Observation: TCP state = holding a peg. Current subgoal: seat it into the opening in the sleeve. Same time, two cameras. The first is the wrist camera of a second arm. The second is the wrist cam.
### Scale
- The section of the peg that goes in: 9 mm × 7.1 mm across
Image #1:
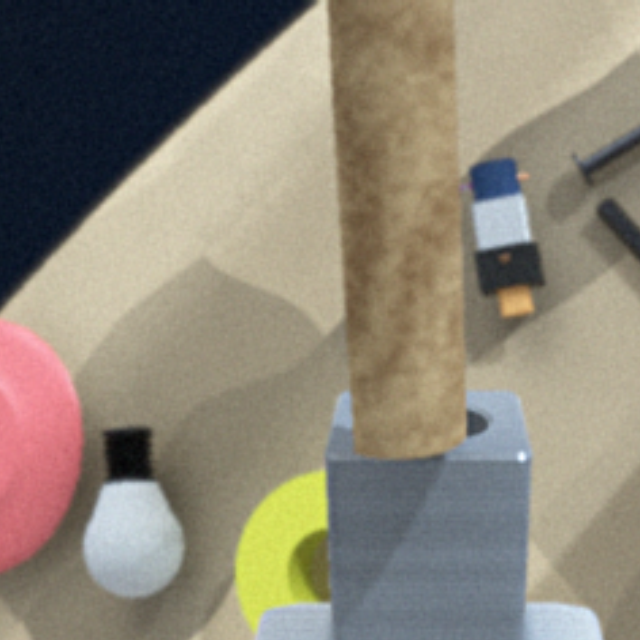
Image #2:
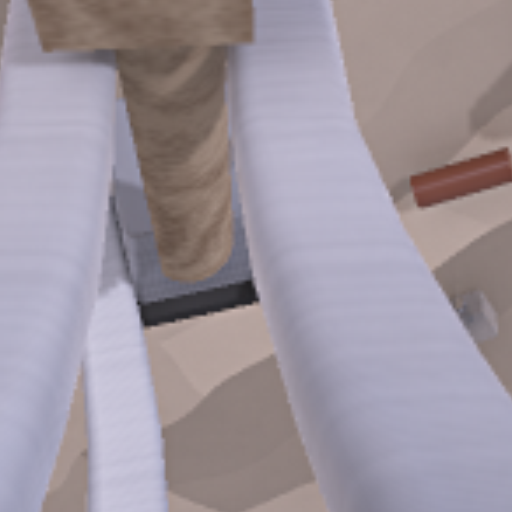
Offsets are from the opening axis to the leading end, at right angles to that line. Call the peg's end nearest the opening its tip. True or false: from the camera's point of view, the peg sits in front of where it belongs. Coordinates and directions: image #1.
True
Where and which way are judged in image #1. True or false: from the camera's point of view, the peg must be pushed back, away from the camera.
True
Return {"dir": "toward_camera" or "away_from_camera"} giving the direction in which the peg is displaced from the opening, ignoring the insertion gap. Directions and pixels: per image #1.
{"dir": "toward_camera"}
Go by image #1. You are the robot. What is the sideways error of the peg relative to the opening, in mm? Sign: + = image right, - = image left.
-1.9 mm
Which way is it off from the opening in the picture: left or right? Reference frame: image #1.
Left
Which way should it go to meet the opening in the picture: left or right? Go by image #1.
Right
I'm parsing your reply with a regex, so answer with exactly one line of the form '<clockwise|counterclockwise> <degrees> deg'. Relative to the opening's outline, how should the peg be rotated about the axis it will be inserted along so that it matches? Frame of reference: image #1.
counterclockwise 11 deg
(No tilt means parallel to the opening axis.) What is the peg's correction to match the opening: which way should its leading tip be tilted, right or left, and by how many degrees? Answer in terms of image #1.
Left, 2 degrees
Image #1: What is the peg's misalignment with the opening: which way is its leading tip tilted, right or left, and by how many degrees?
Right, 2 degrees
